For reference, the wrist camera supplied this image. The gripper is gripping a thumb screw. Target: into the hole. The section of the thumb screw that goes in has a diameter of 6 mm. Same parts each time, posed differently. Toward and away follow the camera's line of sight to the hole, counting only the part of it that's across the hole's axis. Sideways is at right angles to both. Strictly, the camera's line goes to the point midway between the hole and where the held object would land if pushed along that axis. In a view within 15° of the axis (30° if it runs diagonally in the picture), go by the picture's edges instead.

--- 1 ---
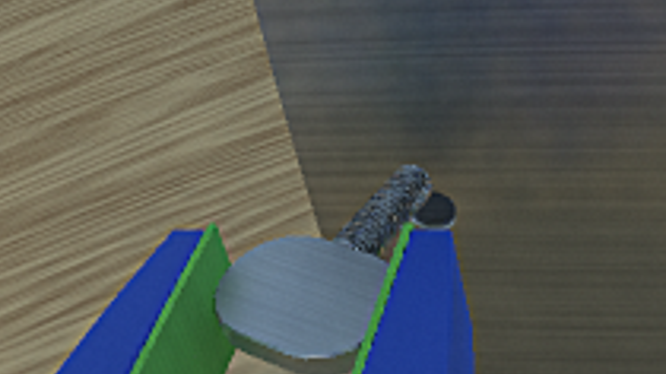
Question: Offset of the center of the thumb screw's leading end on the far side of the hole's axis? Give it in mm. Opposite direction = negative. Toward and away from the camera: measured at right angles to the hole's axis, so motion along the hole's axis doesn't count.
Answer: -8
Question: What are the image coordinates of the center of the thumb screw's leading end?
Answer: (416, 180)
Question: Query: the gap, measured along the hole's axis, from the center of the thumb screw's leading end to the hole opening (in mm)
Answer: 4

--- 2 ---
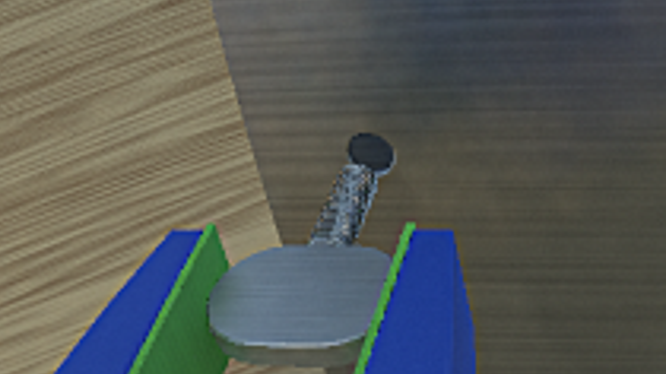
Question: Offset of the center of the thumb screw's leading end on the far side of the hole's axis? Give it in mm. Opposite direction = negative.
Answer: 0
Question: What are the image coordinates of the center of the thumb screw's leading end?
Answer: (358, 180)
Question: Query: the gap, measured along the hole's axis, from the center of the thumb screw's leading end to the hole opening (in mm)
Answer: 6

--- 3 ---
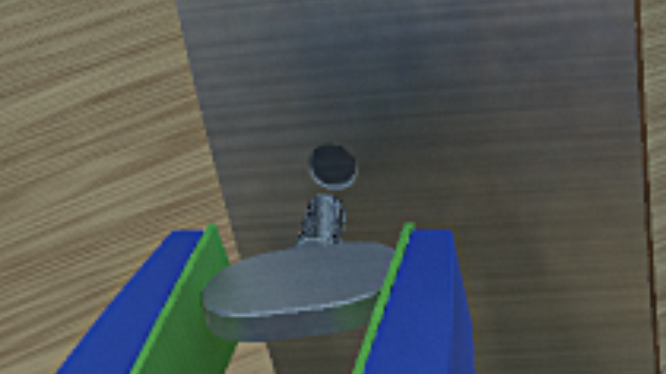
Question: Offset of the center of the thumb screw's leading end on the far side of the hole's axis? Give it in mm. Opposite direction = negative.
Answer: 3
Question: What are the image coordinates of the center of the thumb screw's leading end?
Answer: (326, 212)
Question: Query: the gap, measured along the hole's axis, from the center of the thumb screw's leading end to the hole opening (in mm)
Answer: 7

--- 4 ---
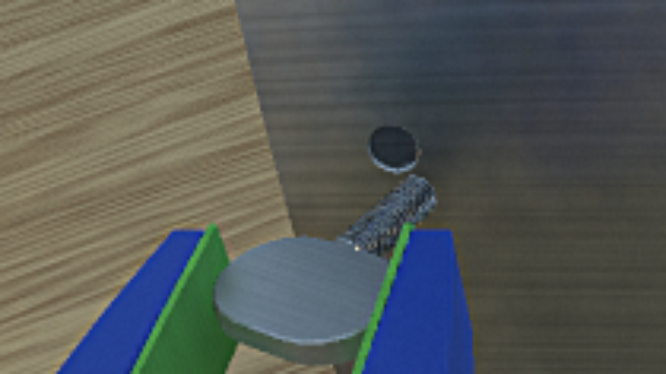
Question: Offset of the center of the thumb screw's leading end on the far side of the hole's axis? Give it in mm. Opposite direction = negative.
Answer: 2
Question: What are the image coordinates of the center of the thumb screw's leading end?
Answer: (420, 193)
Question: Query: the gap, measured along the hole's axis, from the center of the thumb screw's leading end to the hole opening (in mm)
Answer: 3

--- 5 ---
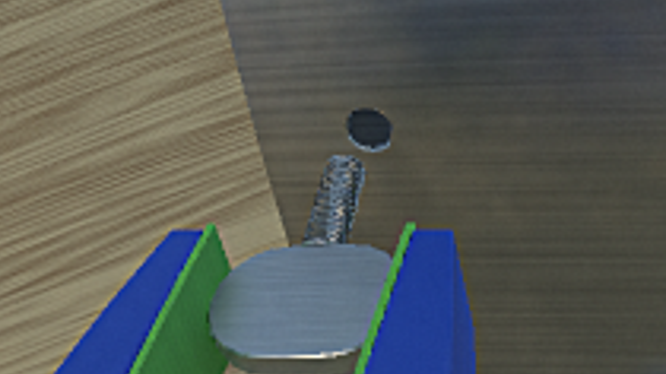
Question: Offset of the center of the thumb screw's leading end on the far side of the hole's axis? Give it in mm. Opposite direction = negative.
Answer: -1
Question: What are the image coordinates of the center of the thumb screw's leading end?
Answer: (345, 169)
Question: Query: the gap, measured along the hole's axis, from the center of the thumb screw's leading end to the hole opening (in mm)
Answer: 12

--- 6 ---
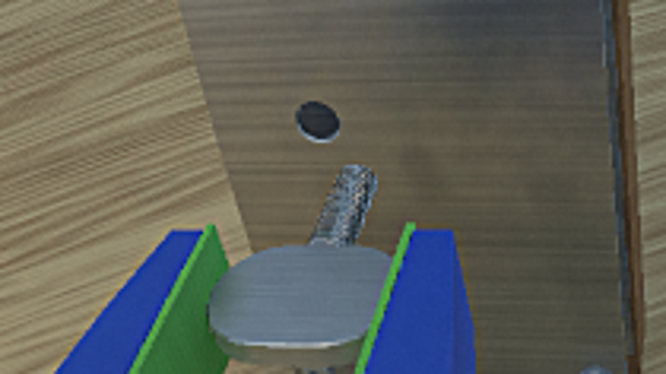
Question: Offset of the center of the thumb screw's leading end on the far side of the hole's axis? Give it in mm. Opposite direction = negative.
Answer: -8
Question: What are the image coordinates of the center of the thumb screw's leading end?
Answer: (358, 180)
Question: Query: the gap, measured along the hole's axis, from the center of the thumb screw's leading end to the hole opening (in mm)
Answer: 17

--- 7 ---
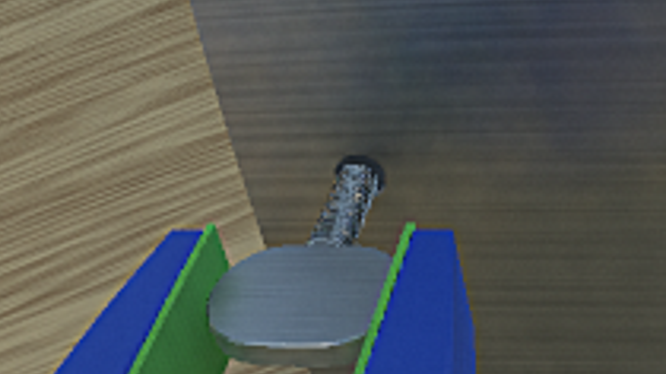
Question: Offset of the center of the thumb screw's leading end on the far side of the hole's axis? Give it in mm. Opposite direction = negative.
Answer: 0
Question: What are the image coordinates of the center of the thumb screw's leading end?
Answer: (358, 180)
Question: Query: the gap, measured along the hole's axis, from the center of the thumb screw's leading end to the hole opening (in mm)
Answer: 1

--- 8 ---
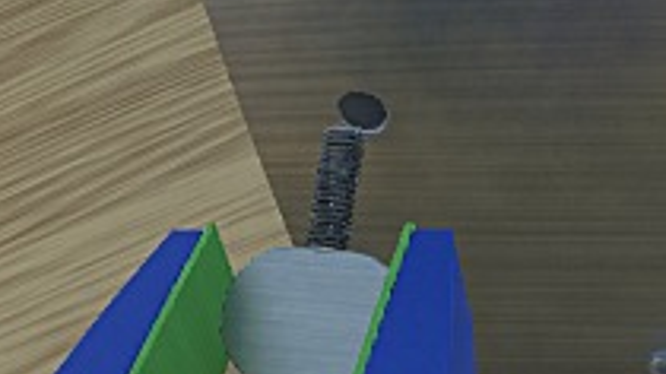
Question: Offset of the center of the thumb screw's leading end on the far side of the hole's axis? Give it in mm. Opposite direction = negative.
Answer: -4
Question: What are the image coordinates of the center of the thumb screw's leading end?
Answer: (346, 133)
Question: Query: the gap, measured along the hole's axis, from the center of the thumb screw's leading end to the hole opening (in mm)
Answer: 9
